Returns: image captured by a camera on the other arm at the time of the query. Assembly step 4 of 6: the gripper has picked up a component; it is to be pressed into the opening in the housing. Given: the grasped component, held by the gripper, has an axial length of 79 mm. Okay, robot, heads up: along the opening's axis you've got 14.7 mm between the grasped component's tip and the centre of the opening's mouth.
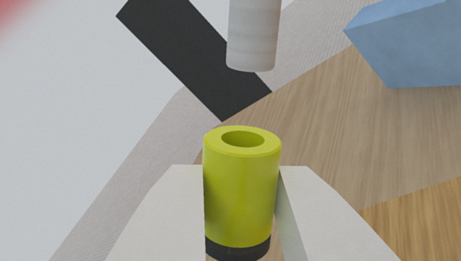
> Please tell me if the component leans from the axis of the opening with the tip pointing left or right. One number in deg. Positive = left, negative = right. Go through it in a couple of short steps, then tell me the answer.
Tip at (250, 66)
10 mm back along its center line: (255, 3)
If it were straight, that would be at (255, 3)
The difference has a component of 0.2 px right
At about 6.34 px/mm, that's 0.2 / 6.34 = 0.0 mm
Its tail end leans asin(0.0 / 10) = 0° that way
Final answer: 0
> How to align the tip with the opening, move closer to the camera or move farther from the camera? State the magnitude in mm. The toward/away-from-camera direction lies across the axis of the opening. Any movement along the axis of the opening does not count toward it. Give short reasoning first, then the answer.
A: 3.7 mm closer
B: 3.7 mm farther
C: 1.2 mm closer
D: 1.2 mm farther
Tip at (250, 66), opening at (242, 138)
Gap along the axis ≈ 14.7 mm
Pushed straight in, it lands at (243, 146)
Its miss has a component of 7.7 px closer to the camera
Scale that way ≈ 2.08 px/mm
Offset = 7.7 / 2.08 = 3.7 mm
Final answer: B
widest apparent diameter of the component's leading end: 46 px
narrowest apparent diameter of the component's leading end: 11 px
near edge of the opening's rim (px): (242, 147)
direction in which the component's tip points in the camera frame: [-0.06, 0.92, 0.39]
